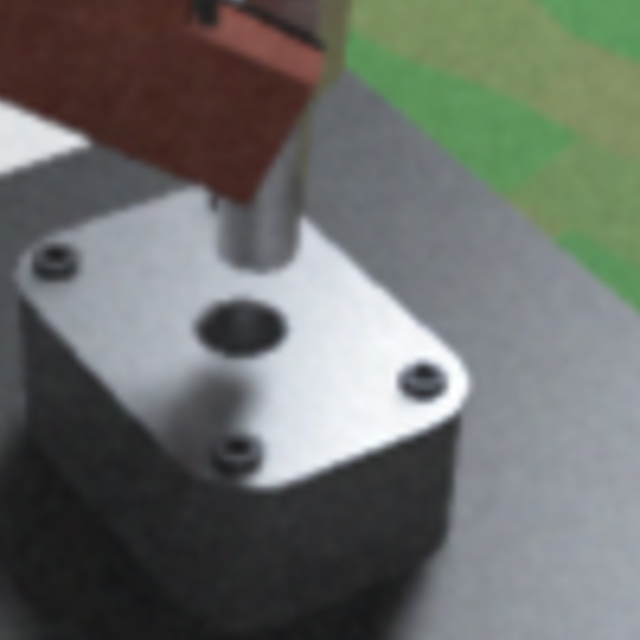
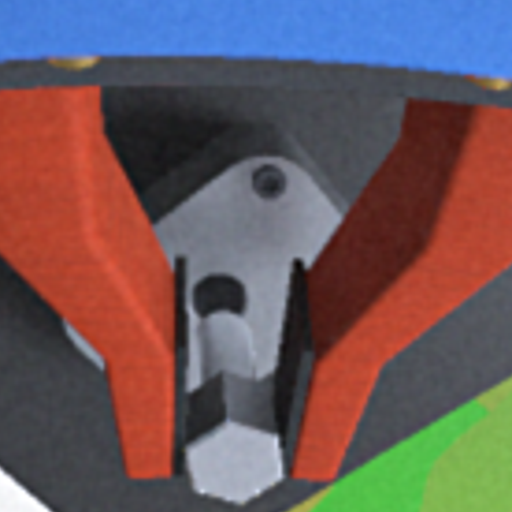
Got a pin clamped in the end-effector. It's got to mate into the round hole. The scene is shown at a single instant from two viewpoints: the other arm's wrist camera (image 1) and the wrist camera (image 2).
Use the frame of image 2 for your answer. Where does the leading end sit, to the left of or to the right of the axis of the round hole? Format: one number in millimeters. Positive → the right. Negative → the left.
0.1

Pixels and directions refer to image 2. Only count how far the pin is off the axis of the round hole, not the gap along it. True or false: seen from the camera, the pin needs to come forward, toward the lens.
True
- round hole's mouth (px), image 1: (241, 328)
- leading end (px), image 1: (256, 248)
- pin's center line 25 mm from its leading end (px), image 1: (273, 40)
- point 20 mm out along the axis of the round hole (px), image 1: (244, 172)
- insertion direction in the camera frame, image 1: [-0.02, 0.69, 0.72]
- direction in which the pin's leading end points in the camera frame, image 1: [-0.07, 0.68, 0.73]
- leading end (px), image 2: (222, 336)
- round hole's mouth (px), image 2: (218, 300)
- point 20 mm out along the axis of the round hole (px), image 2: (224, 356)
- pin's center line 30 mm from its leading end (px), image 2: (232, 445)
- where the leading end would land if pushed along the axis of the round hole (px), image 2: (219, 307)
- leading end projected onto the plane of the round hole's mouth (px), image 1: (254, 327)
